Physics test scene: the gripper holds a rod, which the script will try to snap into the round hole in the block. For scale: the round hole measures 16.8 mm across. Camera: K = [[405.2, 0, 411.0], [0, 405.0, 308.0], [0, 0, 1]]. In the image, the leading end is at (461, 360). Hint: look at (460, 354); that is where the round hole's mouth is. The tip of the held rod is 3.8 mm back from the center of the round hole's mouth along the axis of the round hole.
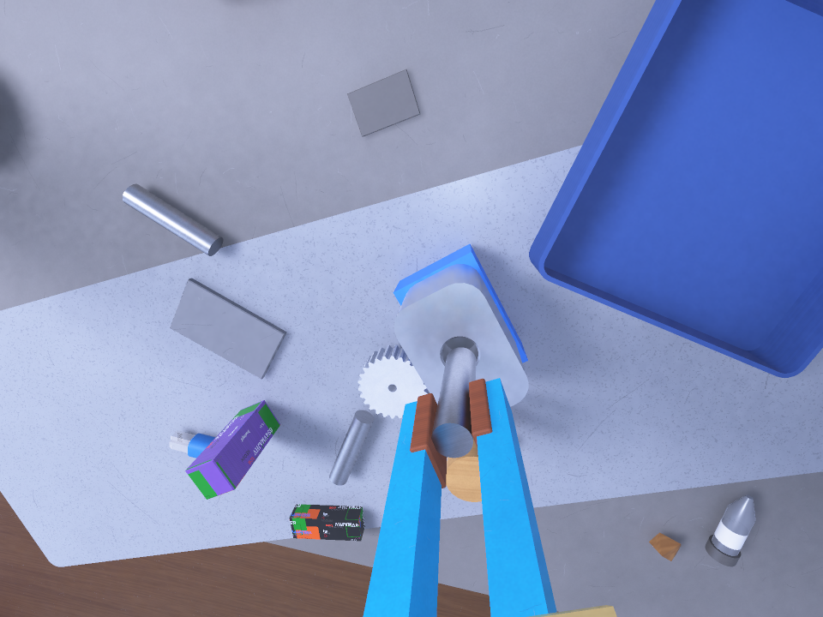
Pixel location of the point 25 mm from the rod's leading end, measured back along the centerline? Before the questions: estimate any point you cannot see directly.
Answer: (457, 389)

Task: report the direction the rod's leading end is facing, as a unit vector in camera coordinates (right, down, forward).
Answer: [0.17, -0.34, 0.93]

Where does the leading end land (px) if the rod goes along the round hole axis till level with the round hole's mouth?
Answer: (461, 357)

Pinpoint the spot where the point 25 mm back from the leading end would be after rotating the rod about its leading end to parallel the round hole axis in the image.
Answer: (461, 388)

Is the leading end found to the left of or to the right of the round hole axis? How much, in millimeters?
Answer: 0.5 mm right

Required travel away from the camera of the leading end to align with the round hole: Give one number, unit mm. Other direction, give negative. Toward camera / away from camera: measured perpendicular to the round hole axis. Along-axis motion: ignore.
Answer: -1.2

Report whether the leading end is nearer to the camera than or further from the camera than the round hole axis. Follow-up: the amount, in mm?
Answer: 1.2 mm further

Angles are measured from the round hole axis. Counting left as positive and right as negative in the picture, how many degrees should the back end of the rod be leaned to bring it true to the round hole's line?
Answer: -3°

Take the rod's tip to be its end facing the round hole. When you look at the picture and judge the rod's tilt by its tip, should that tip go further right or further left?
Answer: The tip should go further left.

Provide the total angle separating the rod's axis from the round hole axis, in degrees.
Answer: 3
